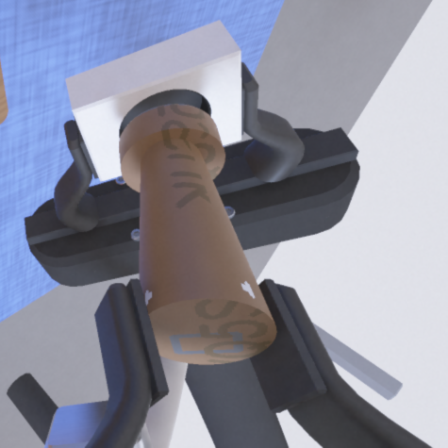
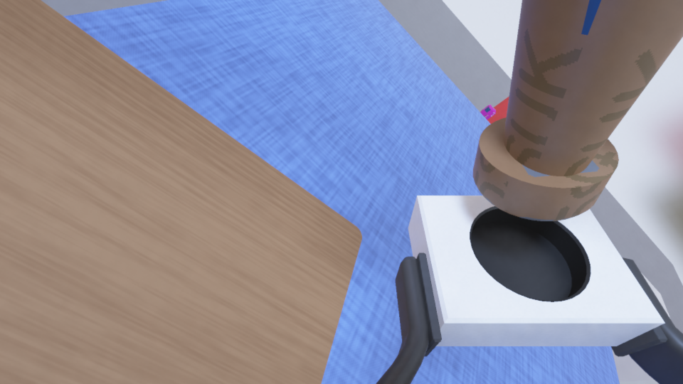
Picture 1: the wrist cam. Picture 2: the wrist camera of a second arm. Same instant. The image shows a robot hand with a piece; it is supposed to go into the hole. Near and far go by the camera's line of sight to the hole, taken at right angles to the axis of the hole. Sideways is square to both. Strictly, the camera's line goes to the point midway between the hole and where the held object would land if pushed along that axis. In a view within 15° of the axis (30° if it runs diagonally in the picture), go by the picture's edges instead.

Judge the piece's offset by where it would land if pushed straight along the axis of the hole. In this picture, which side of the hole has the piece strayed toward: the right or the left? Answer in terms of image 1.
It has strayed toward the left.
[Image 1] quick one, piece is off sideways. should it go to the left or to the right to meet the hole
to the right
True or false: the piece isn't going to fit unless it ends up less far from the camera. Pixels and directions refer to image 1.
False
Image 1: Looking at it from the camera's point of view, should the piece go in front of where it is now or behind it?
behind
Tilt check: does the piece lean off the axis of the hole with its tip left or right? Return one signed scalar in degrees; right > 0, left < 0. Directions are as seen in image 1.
7
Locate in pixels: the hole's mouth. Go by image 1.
(164,125)
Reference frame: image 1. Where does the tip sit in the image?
(166,139)
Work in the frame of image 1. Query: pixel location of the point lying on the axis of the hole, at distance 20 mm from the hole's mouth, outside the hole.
(184,174)
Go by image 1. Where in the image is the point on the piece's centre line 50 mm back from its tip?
(199,310)
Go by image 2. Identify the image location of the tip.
(530,181)
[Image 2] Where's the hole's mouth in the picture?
(527,247)
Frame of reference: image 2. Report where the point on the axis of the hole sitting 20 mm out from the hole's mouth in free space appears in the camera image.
(573,192)
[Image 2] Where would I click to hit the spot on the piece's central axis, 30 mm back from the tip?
(582,45)
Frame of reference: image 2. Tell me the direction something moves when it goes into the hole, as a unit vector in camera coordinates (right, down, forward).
[0.00, 0.66, 0.75]
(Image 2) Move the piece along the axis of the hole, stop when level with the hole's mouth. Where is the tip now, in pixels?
(506,218)
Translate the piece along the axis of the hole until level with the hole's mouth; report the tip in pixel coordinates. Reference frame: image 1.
(152,107)
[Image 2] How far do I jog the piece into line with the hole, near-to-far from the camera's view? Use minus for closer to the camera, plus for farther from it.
-5.0 mm
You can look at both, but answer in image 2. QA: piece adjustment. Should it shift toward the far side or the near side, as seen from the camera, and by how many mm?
Near side, 5.0 mm
